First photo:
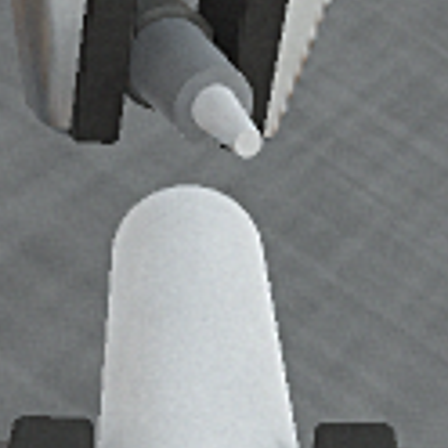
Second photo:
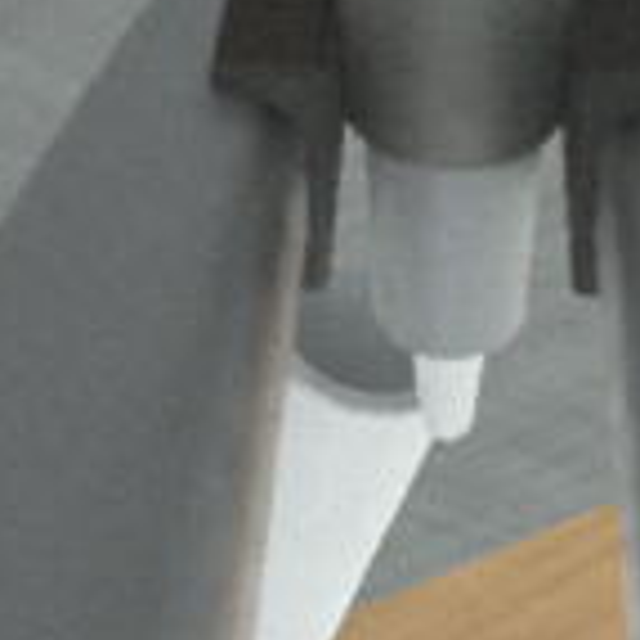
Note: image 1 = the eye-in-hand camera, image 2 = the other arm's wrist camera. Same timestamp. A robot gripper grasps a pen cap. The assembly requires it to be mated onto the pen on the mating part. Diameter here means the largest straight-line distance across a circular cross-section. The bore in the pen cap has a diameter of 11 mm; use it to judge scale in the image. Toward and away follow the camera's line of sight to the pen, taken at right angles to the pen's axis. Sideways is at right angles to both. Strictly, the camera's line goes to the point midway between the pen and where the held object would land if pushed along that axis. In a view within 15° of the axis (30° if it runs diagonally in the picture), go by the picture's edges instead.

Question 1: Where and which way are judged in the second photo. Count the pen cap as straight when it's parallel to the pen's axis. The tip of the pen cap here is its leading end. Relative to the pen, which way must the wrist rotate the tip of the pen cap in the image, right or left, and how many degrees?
Left, 20 degrees
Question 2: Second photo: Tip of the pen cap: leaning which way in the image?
Right
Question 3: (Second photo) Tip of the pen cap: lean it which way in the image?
Left
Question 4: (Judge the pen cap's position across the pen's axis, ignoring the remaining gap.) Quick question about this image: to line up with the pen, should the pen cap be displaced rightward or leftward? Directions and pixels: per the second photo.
It should be displaced rightward.
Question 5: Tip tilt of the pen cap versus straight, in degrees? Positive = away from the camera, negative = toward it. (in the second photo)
+3°
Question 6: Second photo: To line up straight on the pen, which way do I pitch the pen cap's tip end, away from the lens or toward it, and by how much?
Toward the lens, 3°
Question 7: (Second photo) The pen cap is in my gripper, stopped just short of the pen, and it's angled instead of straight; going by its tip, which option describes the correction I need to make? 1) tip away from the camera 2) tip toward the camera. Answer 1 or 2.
2
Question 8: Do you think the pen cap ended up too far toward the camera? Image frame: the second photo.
No
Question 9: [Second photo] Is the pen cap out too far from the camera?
Yes
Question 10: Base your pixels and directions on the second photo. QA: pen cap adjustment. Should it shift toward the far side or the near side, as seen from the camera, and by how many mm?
Near side, 11 mm
